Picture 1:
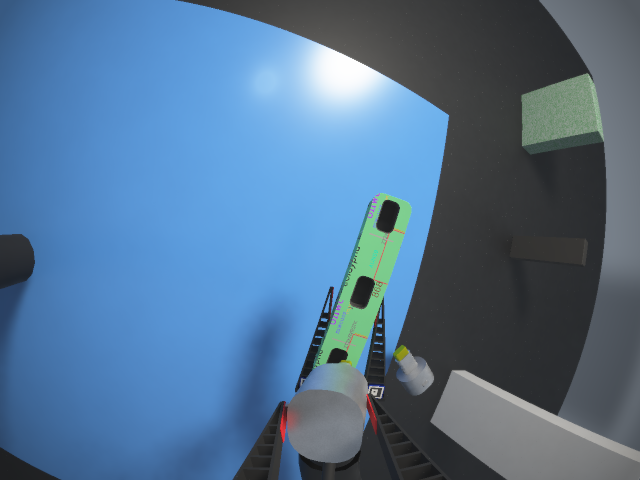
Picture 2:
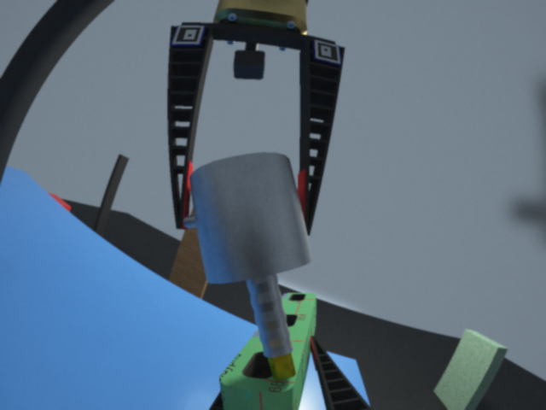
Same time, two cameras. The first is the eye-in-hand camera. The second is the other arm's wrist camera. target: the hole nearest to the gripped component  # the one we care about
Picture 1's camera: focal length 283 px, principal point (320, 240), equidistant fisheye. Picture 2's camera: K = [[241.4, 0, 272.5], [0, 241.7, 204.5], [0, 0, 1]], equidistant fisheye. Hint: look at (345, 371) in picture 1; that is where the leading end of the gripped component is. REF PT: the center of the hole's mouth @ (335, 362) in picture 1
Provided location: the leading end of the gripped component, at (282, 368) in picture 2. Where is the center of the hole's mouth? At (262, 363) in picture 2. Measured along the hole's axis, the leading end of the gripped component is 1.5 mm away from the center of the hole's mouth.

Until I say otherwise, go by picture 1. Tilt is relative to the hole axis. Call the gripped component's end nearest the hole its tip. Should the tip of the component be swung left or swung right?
It should be swung left.
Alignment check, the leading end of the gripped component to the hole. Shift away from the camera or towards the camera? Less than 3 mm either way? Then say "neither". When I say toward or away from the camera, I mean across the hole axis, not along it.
towards
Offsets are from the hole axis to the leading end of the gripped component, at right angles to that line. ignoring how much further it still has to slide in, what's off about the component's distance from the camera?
it's too far
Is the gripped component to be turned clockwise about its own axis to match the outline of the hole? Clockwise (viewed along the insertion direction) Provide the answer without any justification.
yes
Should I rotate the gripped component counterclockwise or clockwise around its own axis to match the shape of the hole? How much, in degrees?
19° clockwise
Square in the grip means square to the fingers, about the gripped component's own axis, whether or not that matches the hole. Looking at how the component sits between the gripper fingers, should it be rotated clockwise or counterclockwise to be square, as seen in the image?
Counterclockwise
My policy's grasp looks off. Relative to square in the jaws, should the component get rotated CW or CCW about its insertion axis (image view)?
CCW
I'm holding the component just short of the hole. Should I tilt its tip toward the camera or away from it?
Toward the camera.
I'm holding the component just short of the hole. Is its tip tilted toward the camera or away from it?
Away from the camera.
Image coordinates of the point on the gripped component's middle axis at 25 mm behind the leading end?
(341, 382)
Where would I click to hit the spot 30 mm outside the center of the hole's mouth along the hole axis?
(335, 377)
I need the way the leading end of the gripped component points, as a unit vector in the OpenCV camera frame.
[0.22, 0.07, 0.97]
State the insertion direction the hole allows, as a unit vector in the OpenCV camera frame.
[0.05, 0.02, 1.00]
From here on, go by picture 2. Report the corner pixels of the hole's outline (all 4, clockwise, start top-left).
(257, 351), (281, 353), (269, 378), (241, 375)
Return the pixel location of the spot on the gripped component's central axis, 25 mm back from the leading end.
(271, 323)
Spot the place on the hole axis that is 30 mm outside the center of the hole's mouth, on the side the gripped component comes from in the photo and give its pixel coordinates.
(260, 311)
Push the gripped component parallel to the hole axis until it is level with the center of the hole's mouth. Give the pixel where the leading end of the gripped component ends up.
(282, 370)
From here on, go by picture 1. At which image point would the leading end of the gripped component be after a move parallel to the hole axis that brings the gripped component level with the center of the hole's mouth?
(345, 370)
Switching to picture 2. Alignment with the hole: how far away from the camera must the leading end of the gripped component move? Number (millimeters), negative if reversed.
7.4
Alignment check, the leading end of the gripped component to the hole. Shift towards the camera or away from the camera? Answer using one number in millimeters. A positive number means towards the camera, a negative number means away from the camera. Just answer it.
-7.4
